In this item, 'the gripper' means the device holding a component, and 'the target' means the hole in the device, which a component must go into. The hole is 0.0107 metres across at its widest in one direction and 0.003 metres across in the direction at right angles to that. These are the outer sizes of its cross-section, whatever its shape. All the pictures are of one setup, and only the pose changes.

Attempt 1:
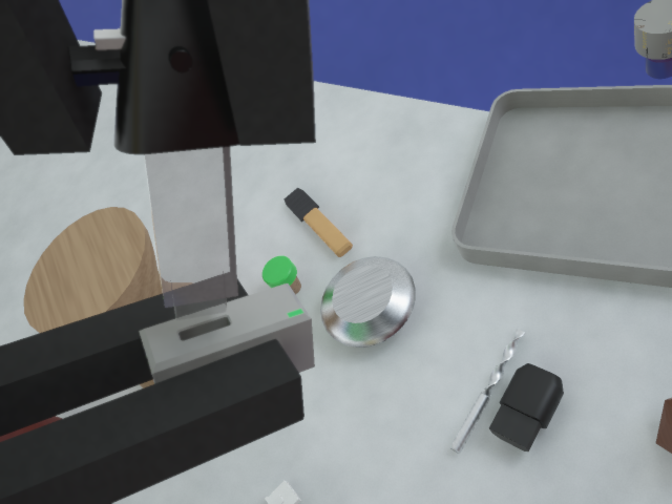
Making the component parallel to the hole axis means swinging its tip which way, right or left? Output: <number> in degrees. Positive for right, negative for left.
5.0
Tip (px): (201, 312)

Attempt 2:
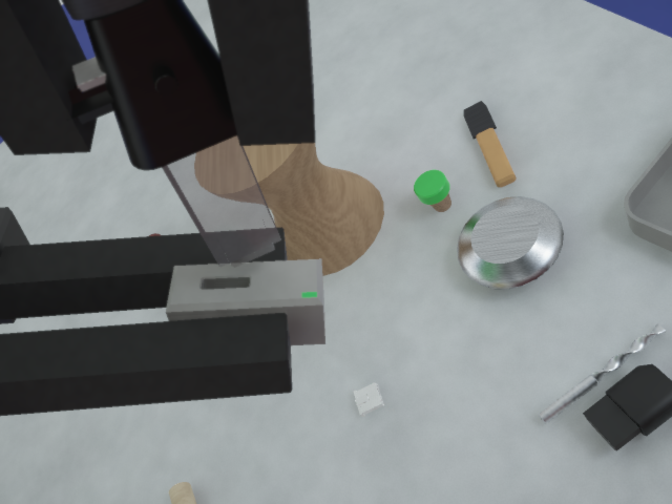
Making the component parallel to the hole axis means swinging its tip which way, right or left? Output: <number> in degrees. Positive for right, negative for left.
-9.8
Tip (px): (252, 254)

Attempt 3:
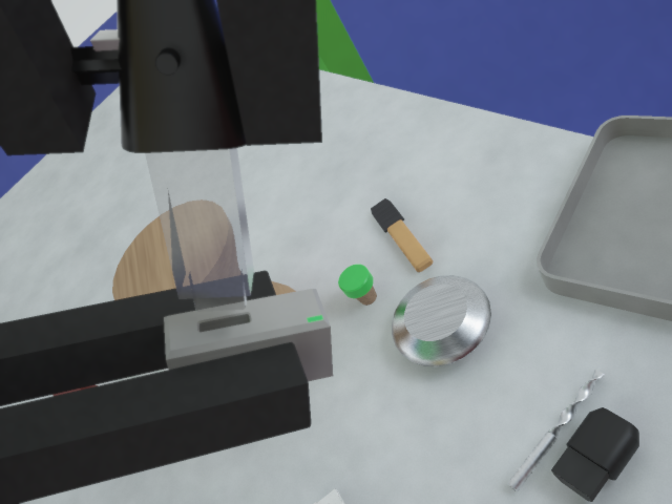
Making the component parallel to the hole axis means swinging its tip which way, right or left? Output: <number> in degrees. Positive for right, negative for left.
0.0
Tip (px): (221, 306)

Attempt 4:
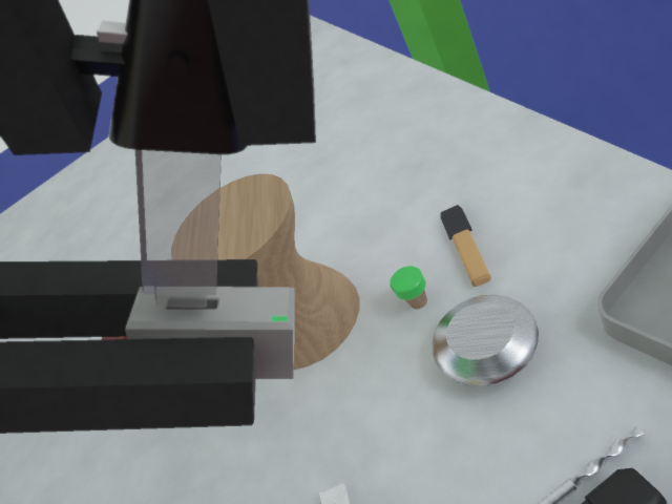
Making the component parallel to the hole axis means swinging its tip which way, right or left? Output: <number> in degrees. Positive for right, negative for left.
5.8
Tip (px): (181, 303)

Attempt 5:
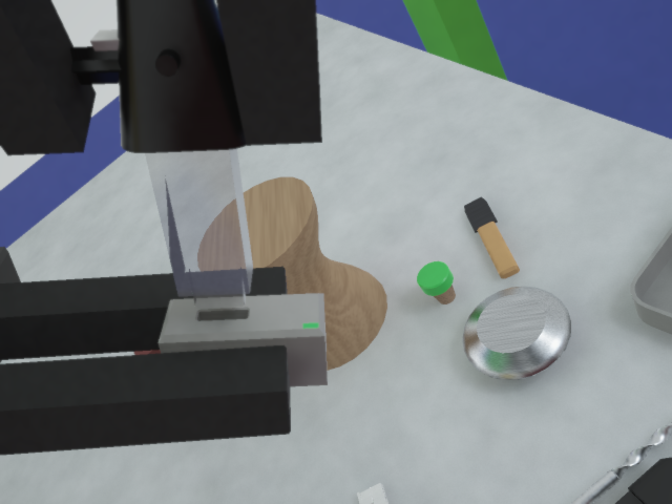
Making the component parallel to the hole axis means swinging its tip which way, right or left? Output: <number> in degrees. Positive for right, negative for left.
0.0
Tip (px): (220, 303)

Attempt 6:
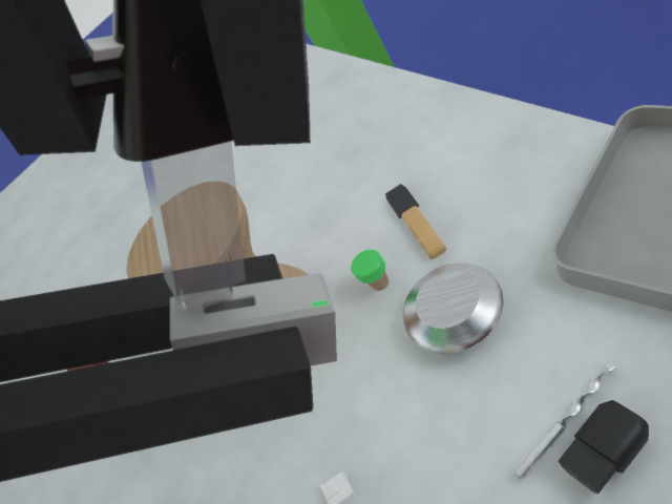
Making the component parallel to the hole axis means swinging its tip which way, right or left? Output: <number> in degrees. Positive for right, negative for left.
1.9
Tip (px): (208, 301)

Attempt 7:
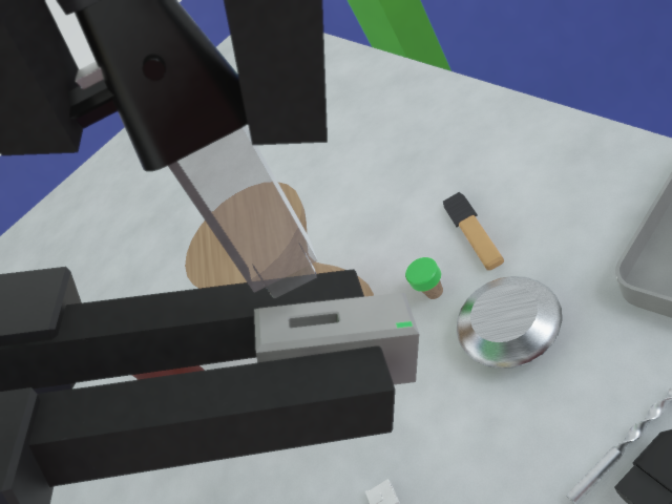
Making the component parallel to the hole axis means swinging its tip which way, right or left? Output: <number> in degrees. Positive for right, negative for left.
-20.9
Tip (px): (294, 284)

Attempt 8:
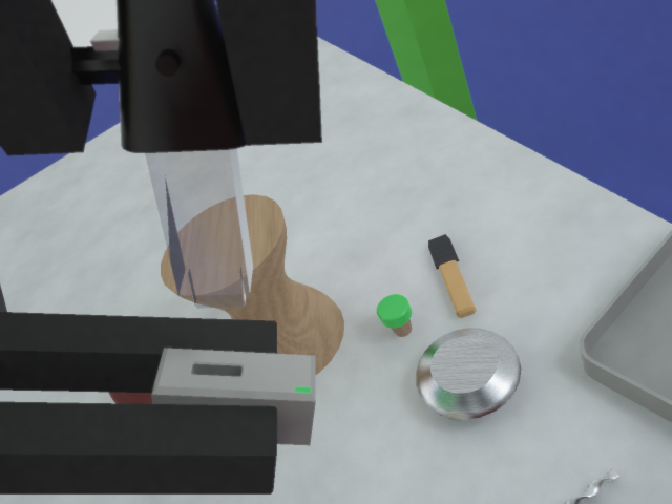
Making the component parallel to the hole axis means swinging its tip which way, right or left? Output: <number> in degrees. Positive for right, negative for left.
-7.6
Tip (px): (220, 303)
